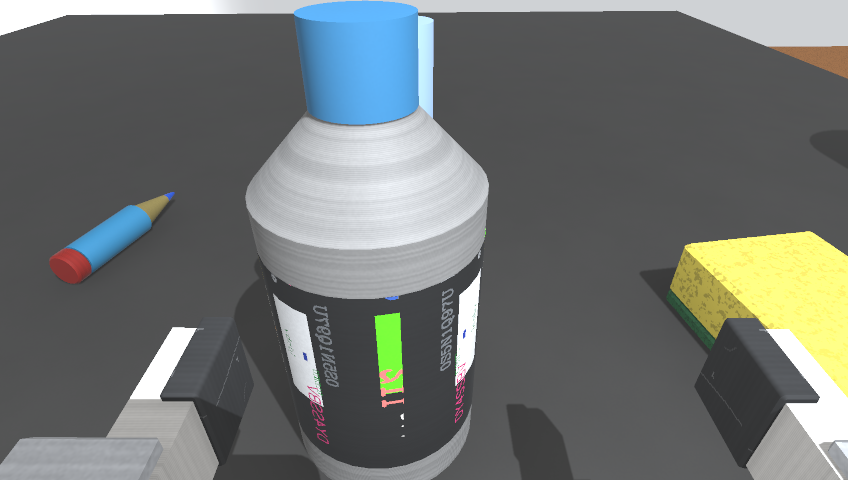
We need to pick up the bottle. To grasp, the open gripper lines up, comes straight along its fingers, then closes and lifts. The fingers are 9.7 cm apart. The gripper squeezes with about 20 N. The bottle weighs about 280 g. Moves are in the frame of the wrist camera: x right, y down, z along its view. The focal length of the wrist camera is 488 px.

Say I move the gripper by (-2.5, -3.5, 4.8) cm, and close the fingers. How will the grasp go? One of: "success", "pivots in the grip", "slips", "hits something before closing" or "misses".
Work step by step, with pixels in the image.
Open fingertips: (222, 204) and (536, 204)
Their height above the table: 8.8 cm
Way in: clear.
The fingers overlap it by 4.2 cm from their tips.
Width at the pads: 6.5 cm
Once gripped, the pads press on it head-on.
Weight: about 280 g
Center of mass: (378, 296)
The pads can hold that.
Answer: success
